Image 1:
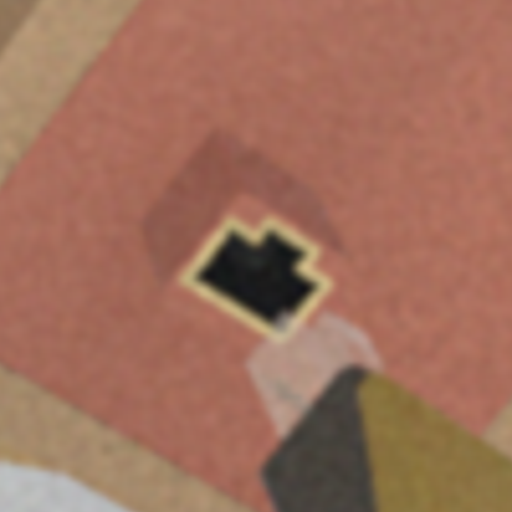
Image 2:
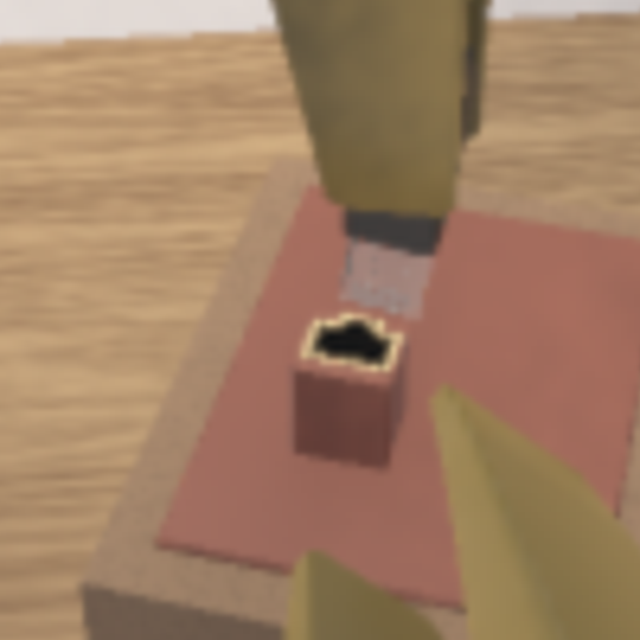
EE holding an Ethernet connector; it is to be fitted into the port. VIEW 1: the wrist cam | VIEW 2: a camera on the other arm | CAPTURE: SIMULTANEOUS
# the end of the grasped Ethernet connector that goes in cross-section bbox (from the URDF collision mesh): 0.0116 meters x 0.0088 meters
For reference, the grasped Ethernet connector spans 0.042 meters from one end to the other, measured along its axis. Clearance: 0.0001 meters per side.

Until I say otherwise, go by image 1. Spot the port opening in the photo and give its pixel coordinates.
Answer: (256, 281)

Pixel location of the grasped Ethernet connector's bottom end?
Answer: (309, 361)

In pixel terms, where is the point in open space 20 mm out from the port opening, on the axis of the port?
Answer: (291, 374)

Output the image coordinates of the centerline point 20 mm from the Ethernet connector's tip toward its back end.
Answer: (368, 475)

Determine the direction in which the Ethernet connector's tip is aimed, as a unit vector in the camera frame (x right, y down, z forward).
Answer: [-0.24, -0.42, 0.87]

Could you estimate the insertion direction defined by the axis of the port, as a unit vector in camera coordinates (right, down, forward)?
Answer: [-0.16, -0.37, 0.91]

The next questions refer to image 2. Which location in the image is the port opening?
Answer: (351, 345)

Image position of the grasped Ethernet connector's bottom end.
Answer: (383, 295)

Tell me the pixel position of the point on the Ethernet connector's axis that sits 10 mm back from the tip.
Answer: (392, 244)

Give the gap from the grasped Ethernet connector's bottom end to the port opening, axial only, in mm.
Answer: 11.8 mm

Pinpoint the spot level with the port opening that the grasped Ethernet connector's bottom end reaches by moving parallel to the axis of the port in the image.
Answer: (380, 353)

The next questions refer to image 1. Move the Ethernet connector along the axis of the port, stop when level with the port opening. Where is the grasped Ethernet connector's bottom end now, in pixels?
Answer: (288, 308)

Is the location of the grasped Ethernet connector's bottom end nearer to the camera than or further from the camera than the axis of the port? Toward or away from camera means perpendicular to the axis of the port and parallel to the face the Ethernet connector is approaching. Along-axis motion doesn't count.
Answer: Further

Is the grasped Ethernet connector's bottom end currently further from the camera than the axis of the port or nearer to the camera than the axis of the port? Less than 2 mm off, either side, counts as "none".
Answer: Further

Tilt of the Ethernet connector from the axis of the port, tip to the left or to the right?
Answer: Left
